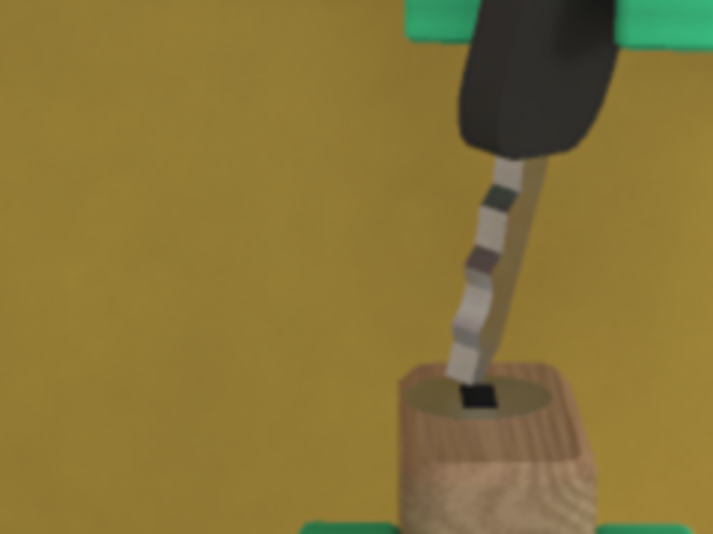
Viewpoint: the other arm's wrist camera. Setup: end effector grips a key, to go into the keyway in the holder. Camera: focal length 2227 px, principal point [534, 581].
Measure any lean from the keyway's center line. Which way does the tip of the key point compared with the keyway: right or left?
Left

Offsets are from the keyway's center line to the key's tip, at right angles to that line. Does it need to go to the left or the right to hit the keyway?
right

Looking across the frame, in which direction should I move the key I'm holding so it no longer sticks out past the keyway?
To the right.

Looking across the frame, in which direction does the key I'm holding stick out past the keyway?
To the left.
